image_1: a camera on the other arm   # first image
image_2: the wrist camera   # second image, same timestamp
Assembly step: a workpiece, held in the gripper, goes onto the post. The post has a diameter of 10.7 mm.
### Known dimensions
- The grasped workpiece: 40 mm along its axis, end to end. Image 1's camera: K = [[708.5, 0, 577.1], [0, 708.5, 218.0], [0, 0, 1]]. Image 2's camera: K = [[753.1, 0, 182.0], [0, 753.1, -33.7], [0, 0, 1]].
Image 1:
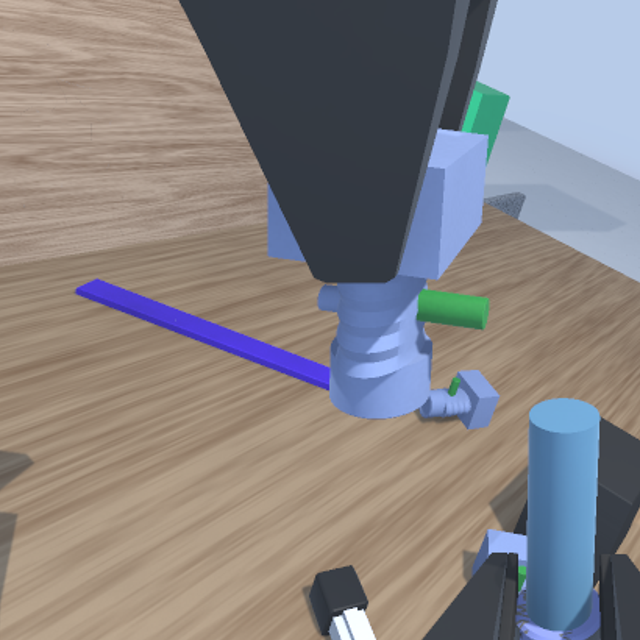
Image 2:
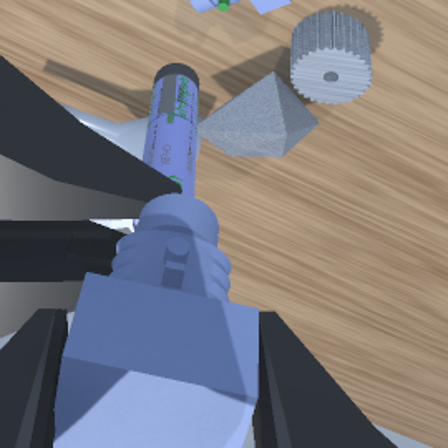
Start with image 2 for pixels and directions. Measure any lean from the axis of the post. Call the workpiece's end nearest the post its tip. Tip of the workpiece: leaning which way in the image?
Right

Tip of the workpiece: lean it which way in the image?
Left

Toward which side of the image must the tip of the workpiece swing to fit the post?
Left

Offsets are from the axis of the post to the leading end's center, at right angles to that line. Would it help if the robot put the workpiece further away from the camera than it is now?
Yes

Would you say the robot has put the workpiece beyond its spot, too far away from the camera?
No

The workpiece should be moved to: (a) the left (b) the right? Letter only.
a

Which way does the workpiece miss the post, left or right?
right

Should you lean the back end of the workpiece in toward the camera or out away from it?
toward

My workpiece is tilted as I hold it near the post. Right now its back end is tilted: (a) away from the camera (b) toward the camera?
a
